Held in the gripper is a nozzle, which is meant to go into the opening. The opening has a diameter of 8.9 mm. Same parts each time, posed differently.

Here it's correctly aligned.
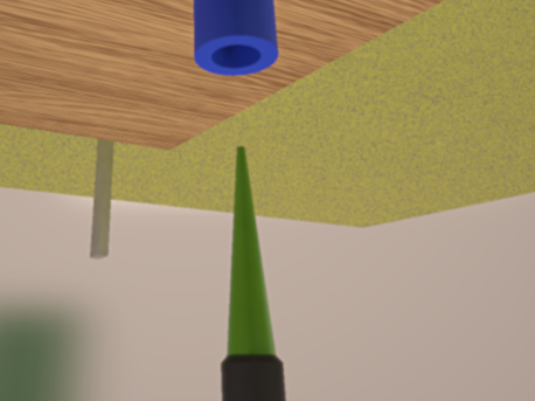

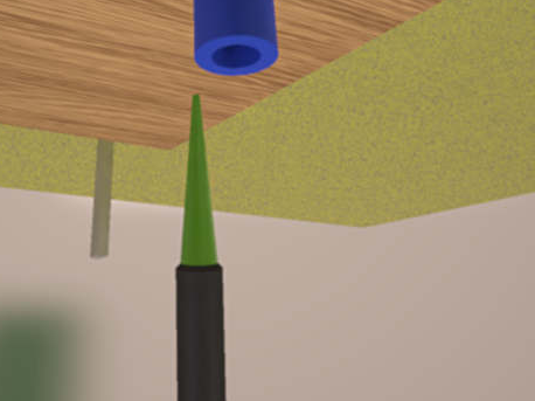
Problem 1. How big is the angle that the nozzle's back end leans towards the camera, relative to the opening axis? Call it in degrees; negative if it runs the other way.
-19
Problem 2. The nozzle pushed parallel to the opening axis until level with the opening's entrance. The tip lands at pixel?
(195, 81)

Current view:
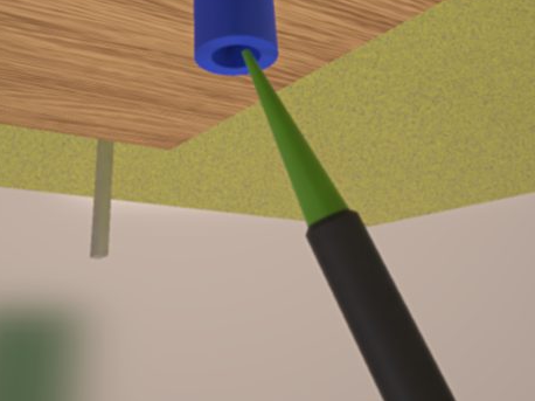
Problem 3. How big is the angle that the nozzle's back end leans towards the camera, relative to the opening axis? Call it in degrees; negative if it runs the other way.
-4
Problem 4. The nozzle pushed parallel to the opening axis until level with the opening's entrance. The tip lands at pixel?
(245, 47)

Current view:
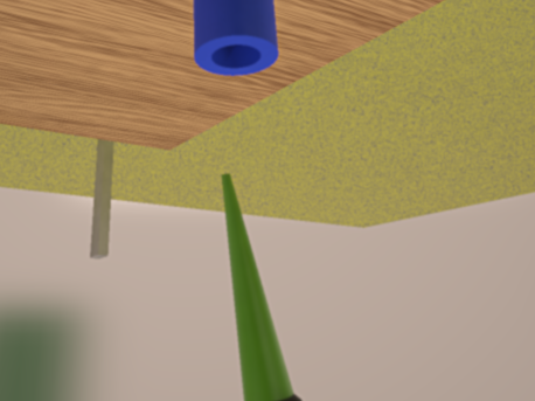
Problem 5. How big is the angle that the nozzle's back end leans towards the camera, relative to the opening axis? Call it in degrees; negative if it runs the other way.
-9
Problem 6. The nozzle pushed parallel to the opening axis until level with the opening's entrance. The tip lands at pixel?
(220, 44)

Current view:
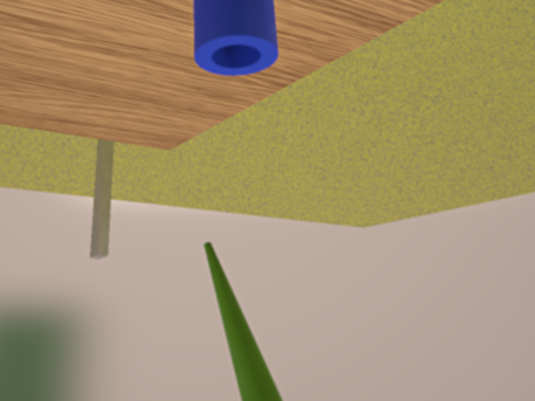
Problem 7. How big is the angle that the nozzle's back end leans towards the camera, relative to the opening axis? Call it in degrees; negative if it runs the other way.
9
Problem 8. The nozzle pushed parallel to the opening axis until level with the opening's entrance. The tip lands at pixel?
(204, 97)

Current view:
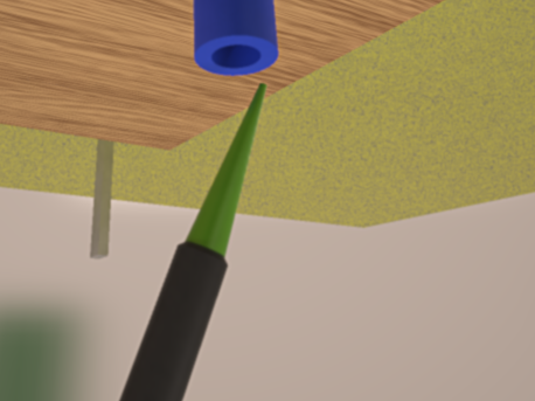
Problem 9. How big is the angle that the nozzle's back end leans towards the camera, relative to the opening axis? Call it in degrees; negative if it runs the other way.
-1
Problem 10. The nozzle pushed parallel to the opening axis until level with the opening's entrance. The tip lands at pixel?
(262, 66)

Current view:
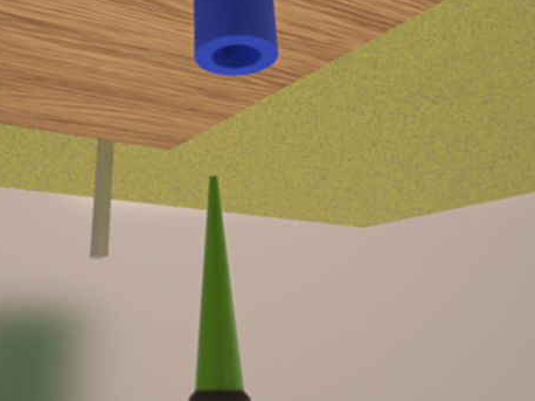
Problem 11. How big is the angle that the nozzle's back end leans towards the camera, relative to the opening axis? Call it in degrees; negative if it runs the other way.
0
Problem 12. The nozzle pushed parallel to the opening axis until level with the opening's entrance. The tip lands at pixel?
(210, 62)

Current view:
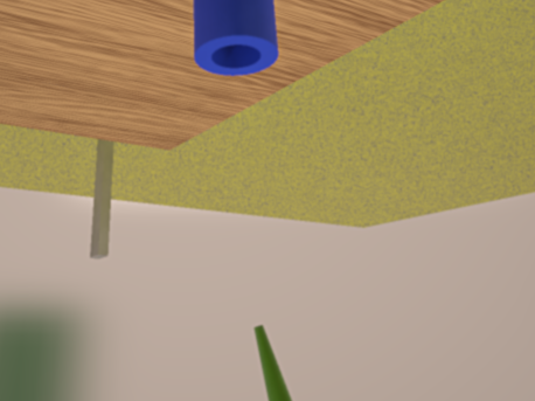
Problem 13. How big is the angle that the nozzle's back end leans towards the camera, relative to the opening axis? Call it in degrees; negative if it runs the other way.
5
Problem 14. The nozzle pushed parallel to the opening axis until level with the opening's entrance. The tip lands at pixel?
(243, 60)
